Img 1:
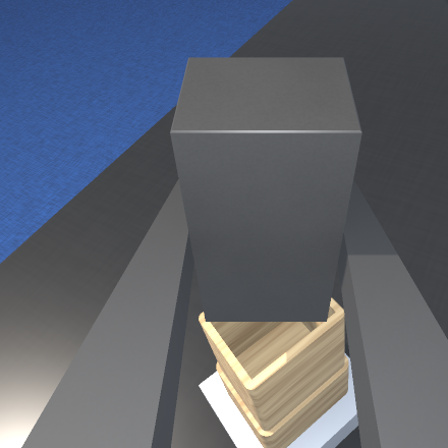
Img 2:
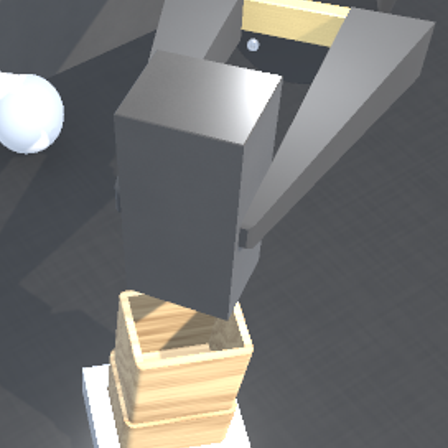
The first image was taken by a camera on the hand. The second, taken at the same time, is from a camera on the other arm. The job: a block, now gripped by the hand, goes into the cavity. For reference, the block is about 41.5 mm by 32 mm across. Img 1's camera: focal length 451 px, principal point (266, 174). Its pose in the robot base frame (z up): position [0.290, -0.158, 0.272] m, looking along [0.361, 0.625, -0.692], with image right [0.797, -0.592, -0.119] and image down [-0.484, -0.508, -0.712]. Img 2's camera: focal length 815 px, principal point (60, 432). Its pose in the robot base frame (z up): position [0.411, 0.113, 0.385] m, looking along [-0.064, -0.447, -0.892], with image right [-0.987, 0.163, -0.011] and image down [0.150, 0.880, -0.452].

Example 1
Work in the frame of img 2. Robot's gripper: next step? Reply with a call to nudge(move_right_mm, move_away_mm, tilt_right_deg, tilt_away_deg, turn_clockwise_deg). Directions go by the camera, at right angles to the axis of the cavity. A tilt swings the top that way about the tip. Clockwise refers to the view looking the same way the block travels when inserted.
nudge(1.1, -2.3, 7, -1, -37)
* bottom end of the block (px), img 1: (266, 281)
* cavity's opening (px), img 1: (270, 314)
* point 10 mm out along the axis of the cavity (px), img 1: (267, 302)
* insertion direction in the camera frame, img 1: [0.12, 0.71, 0.69]
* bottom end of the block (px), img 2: (192, 274)
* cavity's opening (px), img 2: (185, 321)
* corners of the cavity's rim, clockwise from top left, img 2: (127, 296), (224, 282), (245, 346), (143, 361)
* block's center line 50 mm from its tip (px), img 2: (195, 177)
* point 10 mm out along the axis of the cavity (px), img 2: (188, 307)
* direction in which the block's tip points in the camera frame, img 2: [0.12, 0.49, 0.86]
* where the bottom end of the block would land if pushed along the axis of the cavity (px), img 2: (183, 316)
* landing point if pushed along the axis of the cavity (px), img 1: (274, 319)

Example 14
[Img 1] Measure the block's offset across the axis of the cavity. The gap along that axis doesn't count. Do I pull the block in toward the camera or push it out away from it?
Push it out away from the camera, 2 mm.

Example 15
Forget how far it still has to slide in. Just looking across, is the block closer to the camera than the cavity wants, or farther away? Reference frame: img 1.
closer
